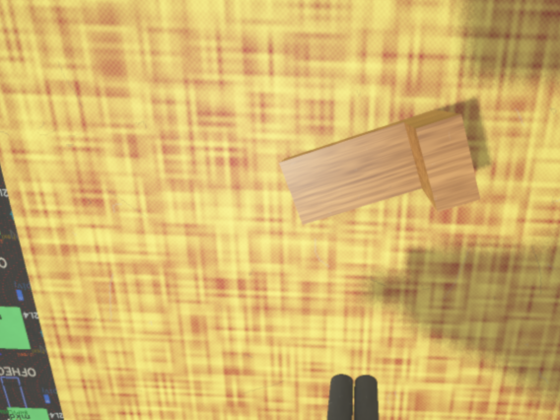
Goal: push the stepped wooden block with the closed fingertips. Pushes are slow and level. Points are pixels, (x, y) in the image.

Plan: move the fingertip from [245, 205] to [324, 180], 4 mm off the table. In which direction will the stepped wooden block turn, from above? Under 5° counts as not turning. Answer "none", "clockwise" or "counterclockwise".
none

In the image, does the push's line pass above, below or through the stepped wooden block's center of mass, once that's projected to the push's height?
Through it

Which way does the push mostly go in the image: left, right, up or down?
right
